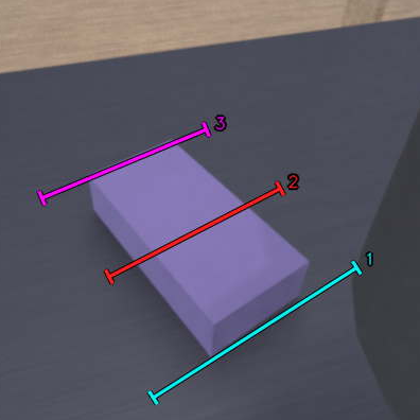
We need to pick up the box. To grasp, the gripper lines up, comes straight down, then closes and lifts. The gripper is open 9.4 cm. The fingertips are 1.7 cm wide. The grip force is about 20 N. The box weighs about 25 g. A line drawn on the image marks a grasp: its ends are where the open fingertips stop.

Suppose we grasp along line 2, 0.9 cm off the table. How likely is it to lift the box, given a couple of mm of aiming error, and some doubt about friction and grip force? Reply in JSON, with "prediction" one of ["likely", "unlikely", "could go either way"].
{"prediction": "likely"}
